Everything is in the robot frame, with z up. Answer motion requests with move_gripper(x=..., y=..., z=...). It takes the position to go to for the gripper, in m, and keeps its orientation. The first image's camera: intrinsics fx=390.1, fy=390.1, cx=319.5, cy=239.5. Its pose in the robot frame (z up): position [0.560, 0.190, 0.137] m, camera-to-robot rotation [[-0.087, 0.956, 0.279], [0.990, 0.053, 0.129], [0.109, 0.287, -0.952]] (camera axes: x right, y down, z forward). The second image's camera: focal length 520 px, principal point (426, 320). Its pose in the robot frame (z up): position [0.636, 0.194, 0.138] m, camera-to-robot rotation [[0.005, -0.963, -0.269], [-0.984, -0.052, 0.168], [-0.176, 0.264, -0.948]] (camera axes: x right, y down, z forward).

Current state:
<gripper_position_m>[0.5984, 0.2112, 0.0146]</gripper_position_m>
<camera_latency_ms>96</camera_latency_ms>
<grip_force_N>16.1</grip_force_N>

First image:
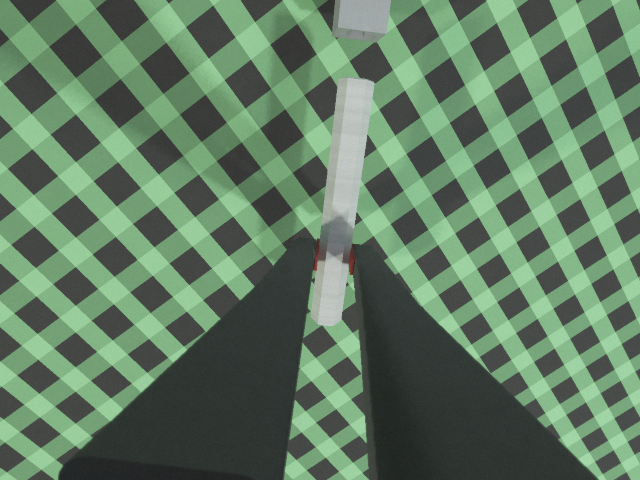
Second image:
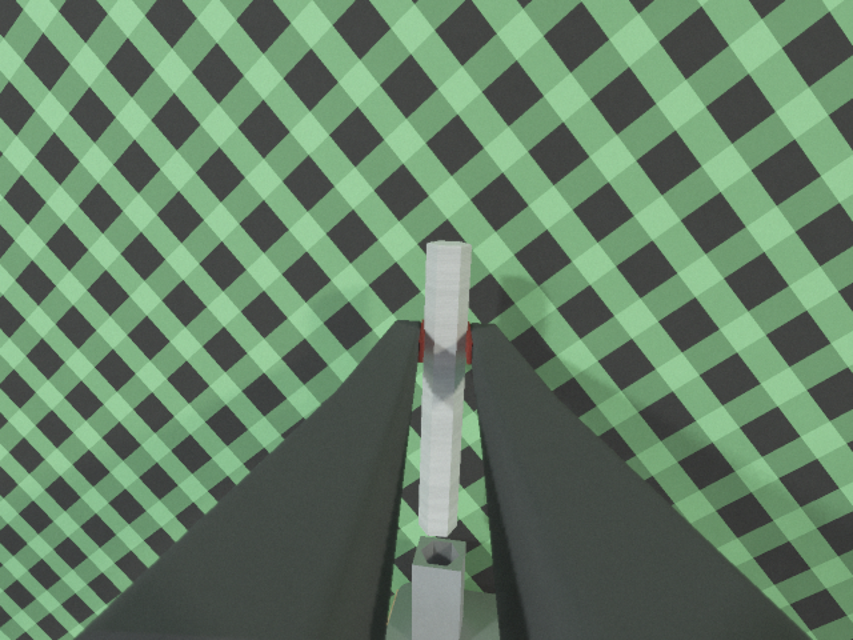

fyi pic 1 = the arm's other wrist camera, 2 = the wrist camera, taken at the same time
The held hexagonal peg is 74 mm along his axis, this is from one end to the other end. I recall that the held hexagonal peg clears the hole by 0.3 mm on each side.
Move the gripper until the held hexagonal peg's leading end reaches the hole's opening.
move_gripper(x=0.5864, y=0.2111, z=0.0101)
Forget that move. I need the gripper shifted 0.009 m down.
move_gripper(x=0.5984, y=0.2112, z=0.0056)
